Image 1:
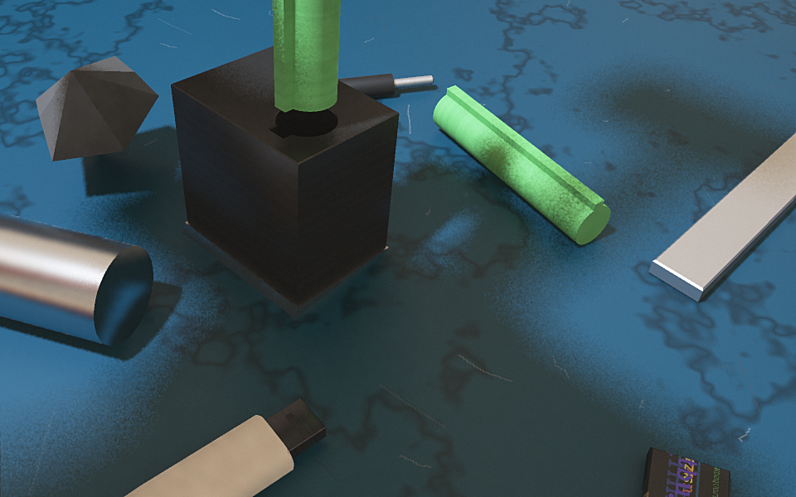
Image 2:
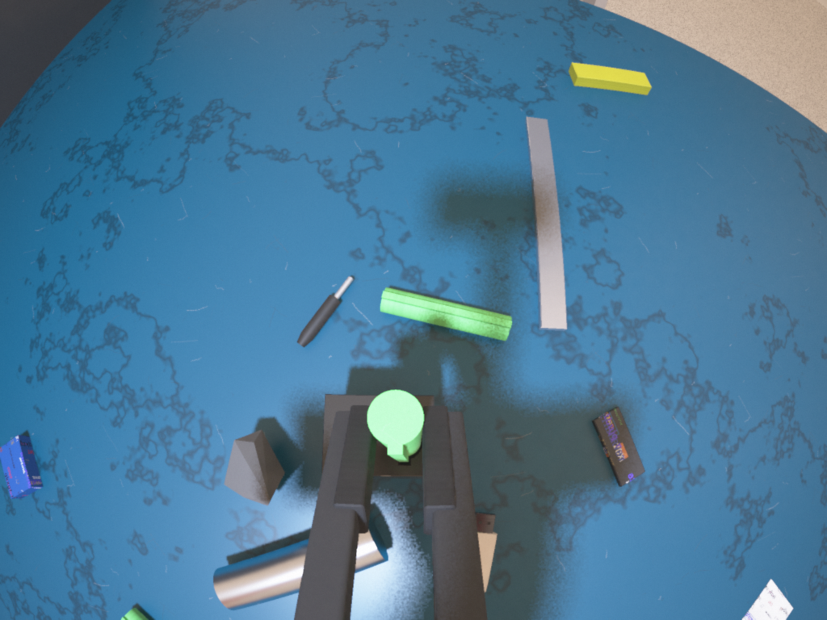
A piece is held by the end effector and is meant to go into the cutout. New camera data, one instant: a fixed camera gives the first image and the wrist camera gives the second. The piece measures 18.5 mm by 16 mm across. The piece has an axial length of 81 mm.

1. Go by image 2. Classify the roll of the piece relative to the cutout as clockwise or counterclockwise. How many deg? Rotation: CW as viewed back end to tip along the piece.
0.0°

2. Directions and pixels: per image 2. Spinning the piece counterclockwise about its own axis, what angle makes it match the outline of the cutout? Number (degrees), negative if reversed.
0.0

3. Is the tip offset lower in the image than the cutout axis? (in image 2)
no

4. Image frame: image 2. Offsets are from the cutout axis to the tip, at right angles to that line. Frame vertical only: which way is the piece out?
Toward the top

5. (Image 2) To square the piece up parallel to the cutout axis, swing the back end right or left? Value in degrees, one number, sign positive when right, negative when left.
0.1

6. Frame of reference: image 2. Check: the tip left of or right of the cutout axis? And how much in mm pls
right, 0.1 mm
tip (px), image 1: (308, 96)
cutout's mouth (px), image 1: (306, 119)
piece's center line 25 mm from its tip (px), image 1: (309, 11)
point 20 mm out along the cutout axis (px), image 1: (307, 54)
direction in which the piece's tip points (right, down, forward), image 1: [-0.09, 0.75, 0.65]
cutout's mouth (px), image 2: (404, 442)
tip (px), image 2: (404, 439)
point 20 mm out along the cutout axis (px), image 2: (403, 439)
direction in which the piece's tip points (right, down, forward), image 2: [0.00, 0.39, 0.92]
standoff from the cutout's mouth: 7.1 mm
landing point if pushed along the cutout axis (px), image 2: (404, 440)
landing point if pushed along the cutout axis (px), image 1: (308, 118)
